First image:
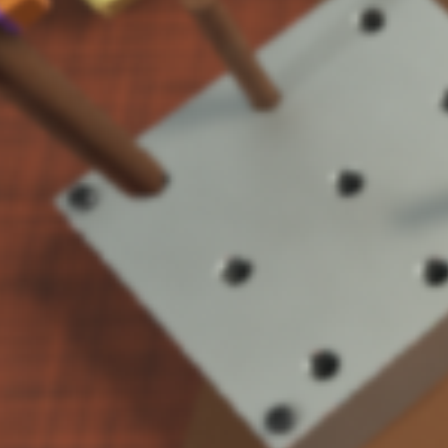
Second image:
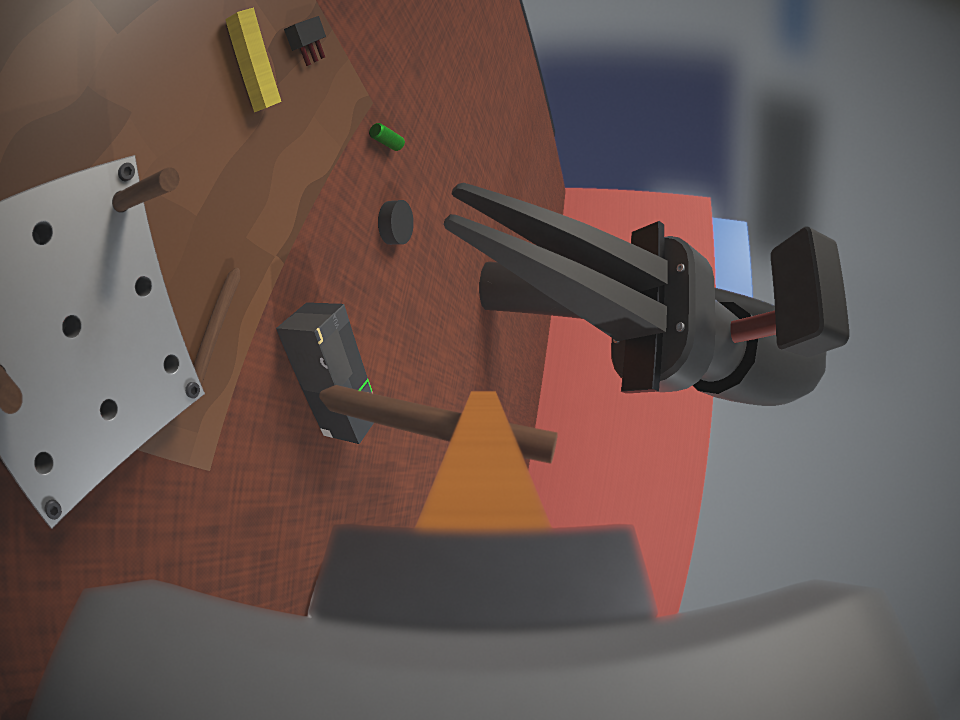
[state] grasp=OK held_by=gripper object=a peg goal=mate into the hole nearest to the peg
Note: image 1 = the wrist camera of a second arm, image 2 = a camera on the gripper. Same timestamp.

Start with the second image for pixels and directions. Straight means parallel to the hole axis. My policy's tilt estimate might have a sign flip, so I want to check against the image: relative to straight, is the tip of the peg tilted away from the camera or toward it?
The tip is tilted toward the camera.
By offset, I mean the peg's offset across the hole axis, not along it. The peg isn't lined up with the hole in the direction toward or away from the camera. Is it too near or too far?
Too far
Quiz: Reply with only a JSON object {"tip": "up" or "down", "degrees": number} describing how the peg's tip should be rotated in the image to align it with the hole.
{"tip": "down", "degrees": 3}
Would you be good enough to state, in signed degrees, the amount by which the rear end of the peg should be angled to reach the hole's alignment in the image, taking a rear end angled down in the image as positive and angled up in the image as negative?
-3°
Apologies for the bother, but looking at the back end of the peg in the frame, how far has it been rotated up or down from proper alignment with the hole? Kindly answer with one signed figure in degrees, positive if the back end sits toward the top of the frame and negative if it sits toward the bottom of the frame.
-3°
